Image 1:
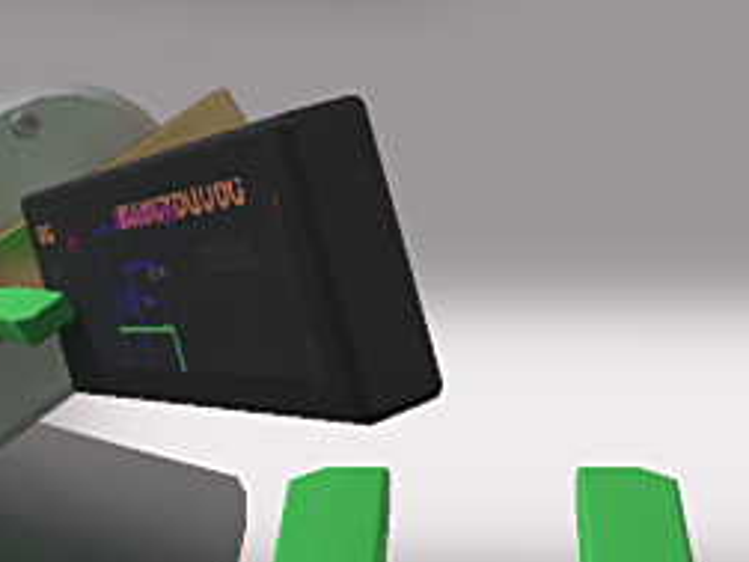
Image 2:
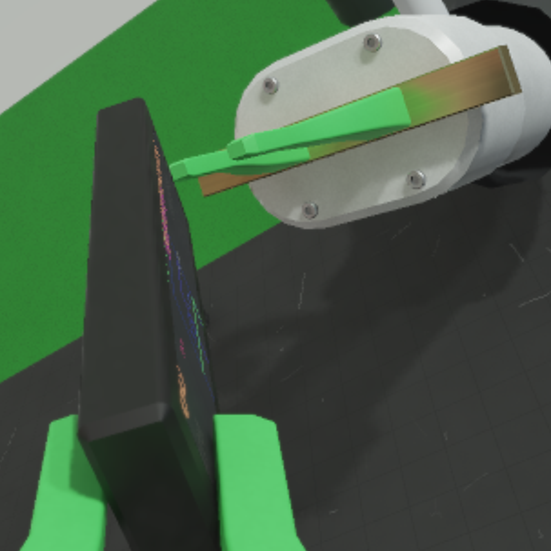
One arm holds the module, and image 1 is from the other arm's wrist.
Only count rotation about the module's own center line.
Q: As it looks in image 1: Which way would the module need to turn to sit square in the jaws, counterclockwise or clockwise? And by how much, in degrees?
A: counterclockwise, 18.2°
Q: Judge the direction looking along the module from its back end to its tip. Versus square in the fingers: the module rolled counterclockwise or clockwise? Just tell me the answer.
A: counterclockwise
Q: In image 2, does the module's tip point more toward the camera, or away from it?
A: away
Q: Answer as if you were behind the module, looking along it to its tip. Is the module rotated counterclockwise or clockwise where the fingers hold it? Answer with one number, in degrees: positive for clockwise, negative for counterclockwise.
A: -18.2
